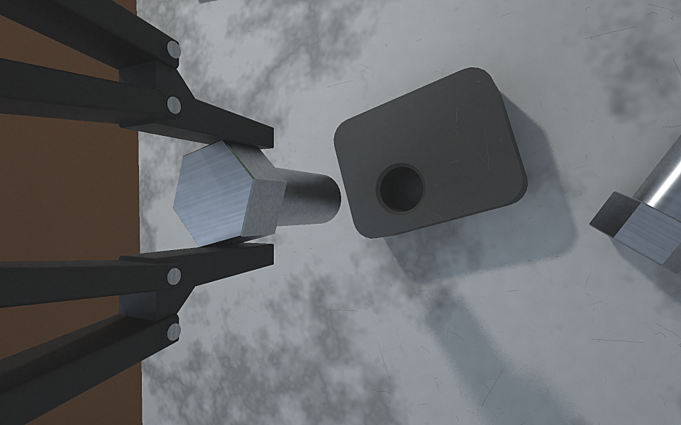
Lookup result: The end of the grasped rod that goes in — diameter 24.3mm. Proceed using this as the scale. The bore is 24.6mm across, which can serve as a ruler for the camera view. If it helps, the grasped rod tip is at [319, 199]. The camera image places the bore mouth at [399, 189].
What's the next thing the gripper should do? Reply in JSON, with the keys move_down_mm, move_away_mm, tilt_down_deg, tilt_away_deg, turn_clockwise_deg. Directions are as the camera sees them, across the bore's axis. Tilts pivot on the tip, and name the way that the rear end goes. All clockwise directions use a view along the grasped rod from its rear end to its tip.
{"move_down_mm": -8.0, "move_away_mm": -26.7, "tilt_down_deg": 0, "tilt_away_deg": 1, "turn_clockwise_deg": 0}
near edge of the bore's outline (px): [421, 190]
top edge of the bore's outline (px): [401, 166]
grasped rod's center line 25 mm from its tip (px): [290, 197]
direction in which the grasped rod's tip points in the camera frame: [0.47, 0.00, 0.88]
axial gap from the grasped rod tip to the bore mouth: 39.0 mm
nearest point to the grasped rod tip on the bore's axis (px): [370, 185]
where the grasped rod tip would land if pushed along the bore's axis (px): [354, 200]
